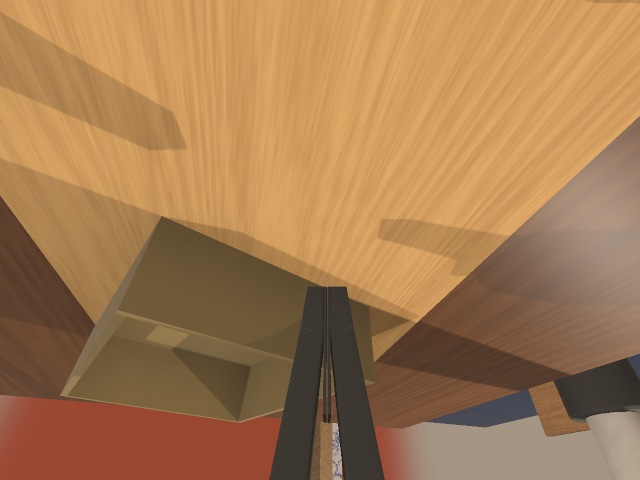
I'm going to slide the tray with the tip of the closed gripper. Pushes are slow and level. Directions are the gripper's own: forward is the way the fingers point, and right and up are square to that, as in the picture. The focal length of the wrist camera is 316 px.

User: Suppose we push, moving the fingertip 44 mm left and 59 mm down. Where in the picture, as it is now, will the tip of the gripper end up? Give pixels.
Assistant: (245, 350)

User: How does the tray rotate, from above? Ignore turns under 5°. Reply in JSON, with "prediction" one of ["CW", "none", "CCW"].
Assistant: {"prediction": "none"}

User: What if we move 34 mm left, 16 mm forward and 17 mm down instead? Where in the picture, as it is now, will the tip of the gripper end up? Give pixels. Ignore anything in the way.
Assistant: (255, 284)

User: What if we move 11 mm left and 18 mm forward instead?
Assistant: (300, 258)

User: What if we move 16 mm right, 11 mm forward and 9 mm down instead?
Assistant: (362, 284)
